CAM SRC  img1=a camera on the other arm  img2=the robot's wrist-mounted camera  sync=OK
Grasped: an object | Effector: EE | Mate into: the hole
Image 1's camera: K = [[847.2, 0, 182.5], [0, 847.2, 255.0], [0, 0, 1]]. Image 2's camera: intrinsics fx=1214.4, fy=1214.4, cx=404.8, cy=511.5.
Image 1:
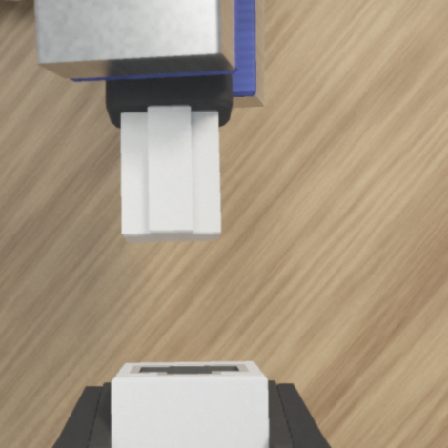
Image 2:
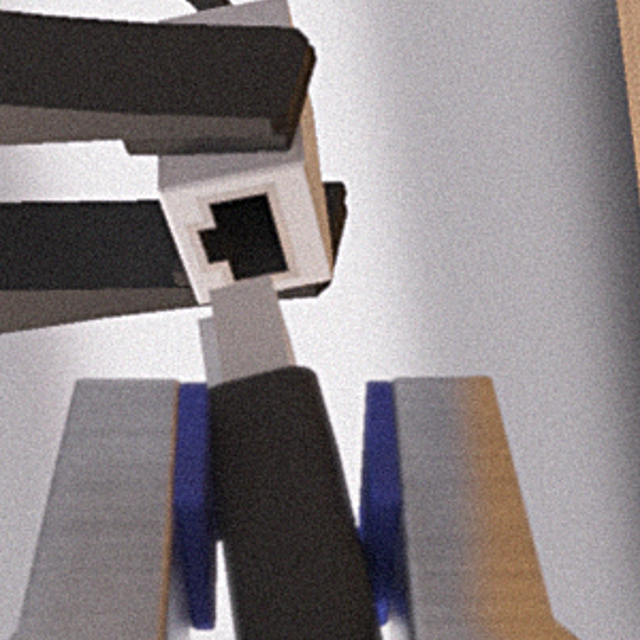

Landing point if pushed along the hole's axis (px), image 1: [173, 369]
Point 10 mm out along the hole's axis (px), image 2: [253, 297]
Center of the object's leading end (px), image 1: [171, 238]
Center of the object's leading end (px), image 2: [253, 321]

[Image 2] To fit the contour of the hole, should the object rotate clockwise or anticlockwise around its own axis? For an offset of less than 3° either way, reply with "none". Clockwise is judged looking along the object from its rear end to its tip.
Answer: none

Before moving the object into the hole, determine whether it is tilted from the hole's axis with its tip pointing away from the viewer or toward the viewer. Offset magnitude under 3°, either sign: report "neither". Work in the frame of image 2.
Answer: neither
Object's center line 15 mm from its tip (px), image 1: [169, 117]

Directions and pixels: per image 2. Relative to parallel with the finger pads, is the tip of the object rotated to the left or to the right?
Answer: Left
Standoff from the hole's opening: 16 mm

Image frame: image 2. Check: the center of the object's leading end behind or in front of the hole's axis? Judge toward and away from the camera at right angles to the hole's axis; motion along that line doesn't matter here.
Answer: In front

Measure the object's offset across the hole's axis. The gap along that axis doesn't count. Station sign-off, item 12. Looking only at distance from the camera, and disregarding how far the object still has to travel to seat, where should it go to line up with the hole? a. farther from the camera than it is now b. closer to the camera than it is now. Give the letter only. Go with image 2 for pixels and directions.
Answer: a
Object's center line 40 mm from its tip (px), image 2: [311, 632]
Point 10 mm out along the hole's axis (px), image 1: [188, 286]
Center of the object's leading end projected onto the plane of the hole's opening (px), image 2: [247, 225]
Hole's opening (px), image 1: [189, 369]

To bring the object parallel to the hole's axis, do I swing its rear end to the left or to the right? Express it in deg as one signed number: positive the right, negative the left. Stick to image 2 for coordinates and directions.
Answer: -5

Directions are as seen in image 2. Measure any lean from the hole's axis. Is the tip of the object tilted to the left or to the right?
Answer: The tip is tilted to the left.
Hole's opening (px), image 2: [249, 238]
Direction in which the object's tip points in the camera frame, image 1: [0.02, 0.99, -0.11]

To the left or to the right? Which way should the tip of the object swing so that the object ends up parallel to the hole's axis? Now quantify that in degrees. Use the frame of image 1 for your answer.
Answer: 0°
